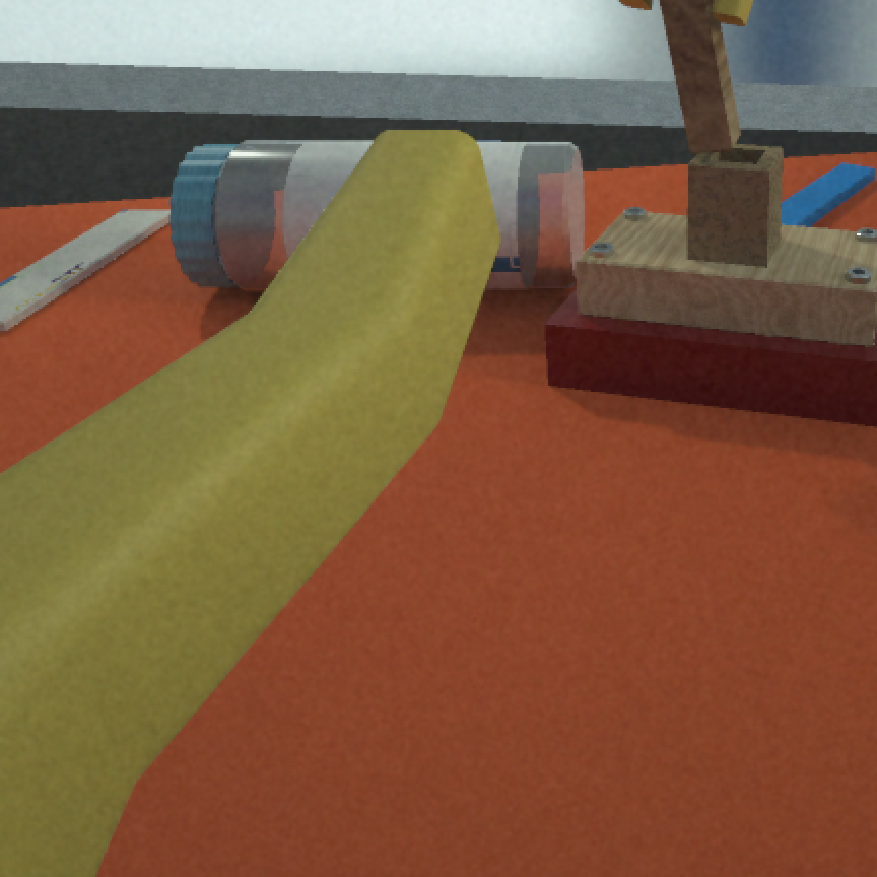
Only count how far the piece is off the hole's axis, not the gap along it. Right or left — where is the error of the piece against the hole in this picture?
Left
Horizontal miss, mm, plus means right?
-5.6 mm
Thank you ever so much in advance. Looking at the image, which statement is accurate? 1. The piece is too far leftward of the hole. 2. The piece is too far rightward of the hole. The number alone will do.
1
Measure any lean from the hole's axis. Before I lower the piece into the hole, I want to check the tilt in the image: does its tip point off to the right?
Yes
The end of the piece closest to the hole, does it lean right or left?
It leans right.
